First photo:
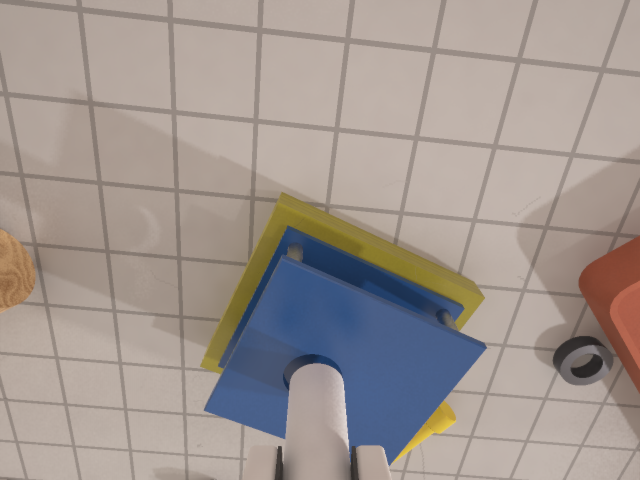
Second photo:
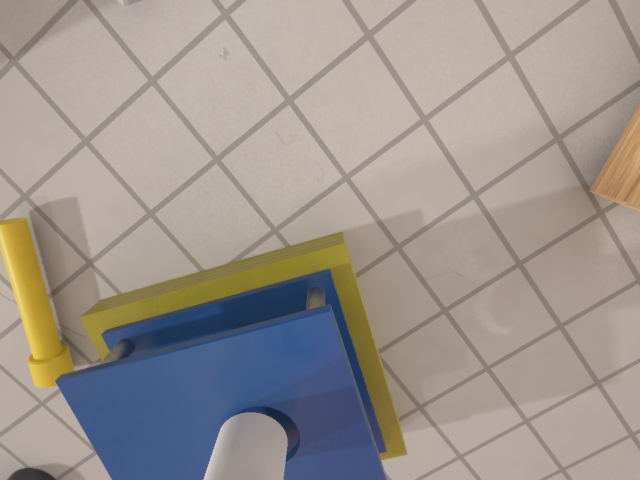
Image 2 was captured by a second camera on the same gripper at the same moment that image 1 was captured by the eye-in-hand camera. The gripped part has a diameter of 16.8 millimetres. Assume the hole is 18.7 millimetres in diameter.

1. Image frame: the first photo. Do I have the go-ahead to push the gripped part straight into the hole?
No. Move the gripped part 1.3 mm left and 1.6 mm closer to the camera. Then slide it straight in.
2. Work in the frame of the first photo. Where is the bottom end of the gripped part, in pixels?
(316, 384)
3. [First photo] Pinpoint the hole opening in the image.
(312, 377)
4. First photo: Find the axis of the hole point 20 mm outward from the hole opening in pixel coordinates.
(311, 430)
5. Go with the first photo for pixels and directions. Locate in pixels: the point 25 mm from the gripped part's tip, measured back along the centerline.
(316, 455)
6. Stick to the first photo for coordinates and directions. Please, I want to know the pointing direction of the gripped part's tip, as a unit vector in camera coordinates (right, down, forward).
[0.00, -0.41, 0.91]
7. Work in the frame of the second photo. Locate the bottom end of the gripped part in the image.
(253, 440)
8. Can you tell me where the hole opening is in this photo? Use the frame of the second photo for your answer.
(262, 437)
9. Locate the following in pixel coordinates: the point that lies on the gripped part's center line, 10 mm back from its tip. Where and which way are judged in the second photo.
(245, 475)
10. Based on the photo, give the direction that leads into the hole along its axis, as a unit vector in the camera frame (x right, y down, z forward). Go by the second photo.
[0.02, -0.31, 0.95]
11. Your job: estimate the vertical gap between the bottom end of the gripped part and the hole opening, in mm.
1.3 mm
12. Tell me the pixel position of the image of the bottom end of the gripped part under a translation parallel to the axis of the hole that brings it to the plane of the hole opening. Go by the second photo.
(253, 436)
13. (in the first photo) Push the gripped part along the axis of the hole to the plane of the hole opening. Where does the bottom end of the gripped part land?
(316, 381)
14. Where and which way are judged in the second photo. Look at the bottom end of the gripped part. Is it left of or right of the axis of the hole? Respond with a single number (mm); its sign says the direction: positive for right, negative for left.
-2.0
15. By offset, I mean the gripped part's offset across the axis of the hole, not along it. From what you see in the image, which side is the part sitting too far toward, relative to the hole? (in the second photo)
The left
